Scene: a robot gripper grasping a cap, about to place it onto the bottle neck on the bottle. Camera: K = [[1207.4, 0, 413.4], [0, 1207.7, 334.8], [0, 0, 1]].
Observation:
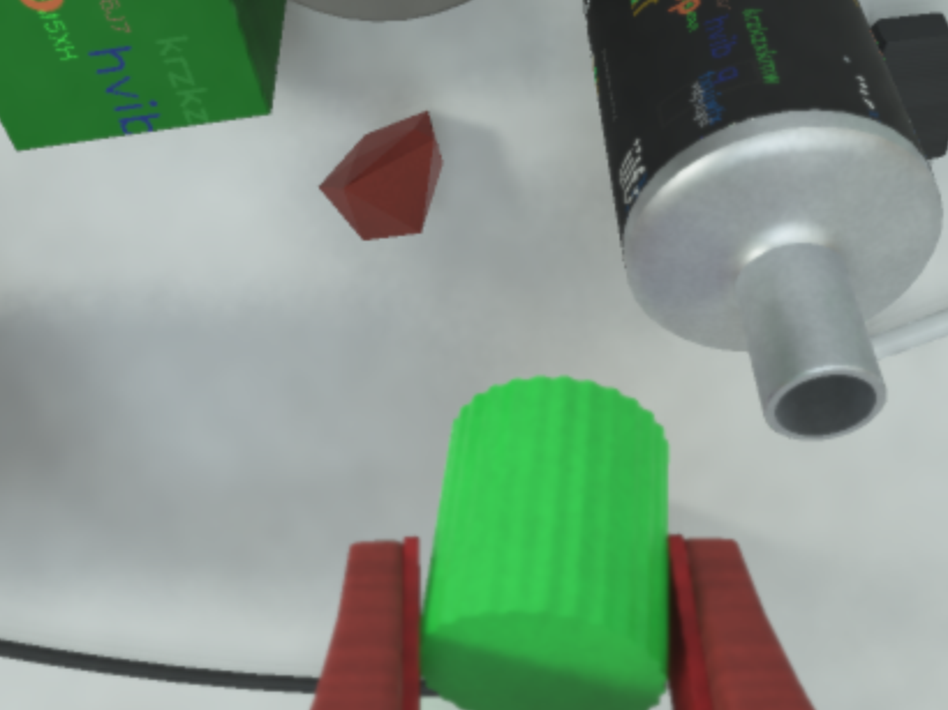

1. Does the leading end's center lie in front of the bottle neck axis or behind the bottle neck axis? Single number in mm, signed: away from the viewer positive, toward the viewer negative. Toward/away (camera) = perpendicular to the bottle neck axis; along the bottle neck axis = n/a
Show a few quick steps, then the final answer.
Leading end at (558,446), bottle neck at (825,406)
Gap along the axis ≈ 18.2 mm
Pushed straight on, it lands at (544,302)
Its miss has a component of 152.4 px toward the viewer
Scale that way ≈ 5.98 px/mm
Offset = 152.4 / 5.98 = 25.5 mm
Answer: -25.5
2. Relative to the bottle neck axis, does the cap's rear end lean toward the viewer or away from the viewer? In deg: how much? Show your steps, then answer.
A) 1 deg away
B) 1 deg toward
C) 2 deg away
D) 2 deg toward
If it were straight, the cap would be seen about 54° from end-on
It's seen about 52° from end-on
Its rear end leans 54 - 52 = 2° toward the viewer, so its leading end points away from the viewer
Answer: D
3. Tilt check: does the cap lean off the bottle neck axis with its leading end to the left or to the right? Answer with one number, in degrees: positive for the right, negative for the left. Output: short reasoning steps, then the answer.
Leading end at (558,446)
20 mm back along its center line: (541,643)
If it were straight, that would be at (577,647)
The difference has a component of 33.3 px to the left
At about 12.33 px/mm, that's 33.3 / 12.33 = 2.7 mm
Its rear end leans asin(2.7 / 20) = 8° that way, so its leading end points to the right
Answer: 8
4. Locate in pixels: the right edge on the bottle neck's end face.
(887,395)
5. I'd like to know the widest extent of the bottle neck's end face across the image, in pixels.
126
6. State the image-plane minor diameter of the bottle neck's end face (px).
71
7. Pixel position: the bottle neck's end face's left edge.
(764,416)
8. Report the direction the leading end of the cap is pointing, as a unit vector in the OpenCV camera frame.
[0.15, -0.73, 0.67]
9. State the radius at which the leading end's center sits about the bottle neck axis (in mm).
36.8
